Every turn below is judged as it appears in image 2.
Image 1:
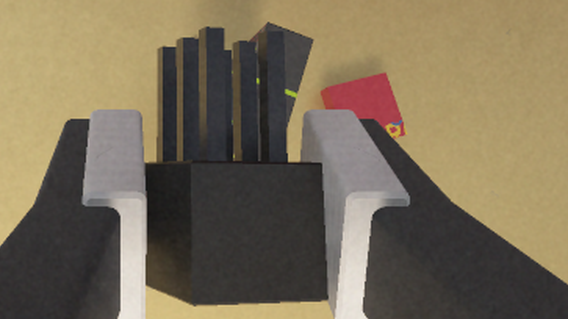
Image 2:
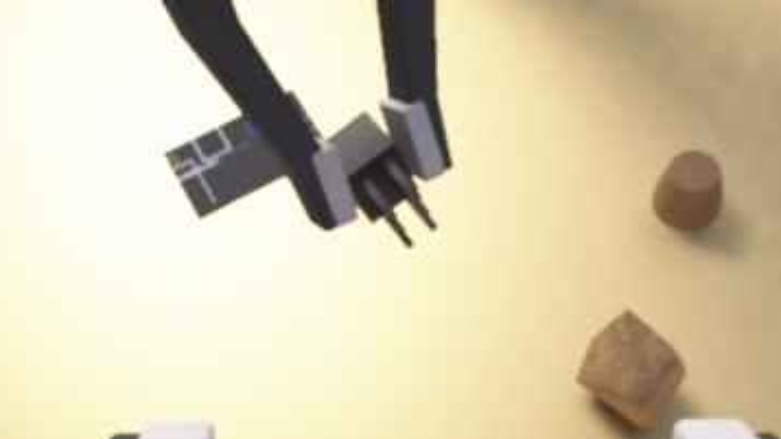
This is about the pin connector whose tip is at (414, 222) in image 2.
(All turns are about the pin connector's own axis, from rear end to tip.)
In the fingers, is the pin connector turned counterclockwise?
Yes

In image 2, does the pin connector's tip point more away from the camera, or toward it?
Toward
